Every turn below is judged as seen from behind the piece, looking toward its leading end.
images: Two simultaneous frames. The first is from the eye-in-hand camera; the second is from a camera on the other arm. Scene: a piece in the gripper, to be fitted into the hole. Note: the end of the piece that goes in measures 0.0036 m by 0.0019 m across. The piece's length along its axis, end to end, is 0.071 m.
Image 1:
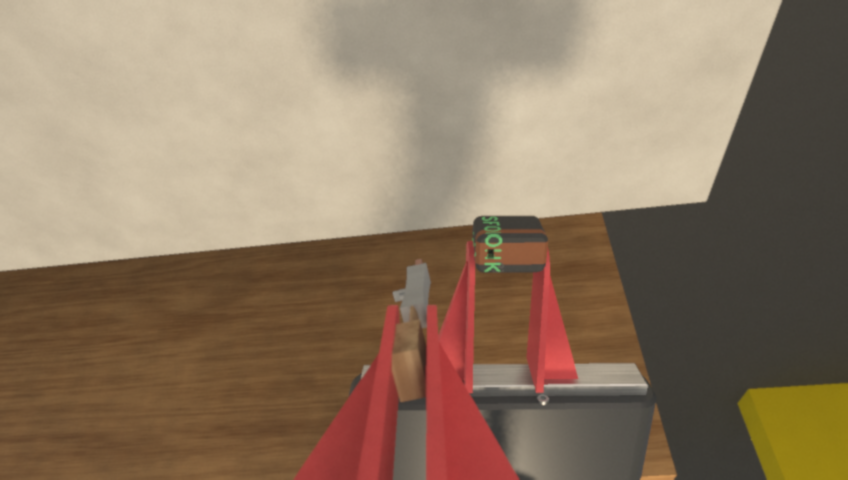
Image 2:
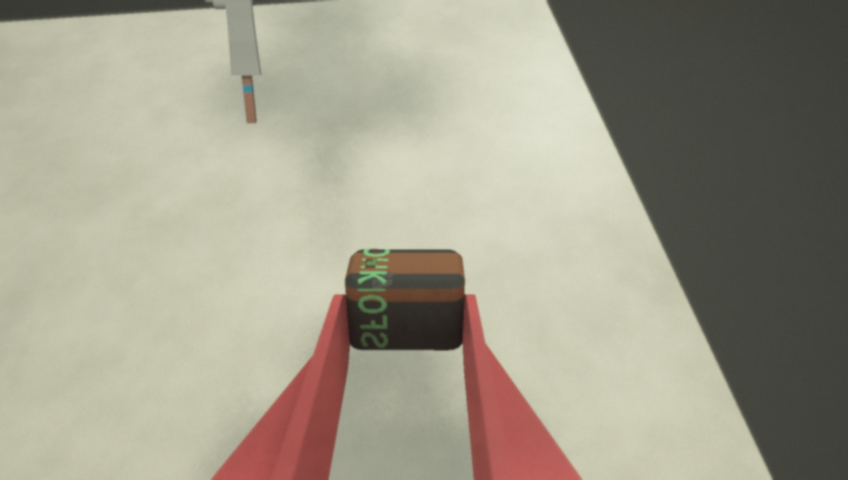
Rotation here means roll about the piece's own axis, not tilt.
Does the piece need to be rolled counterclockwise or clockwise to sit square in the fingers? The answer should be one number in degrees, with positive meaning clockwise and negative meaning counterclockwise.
12
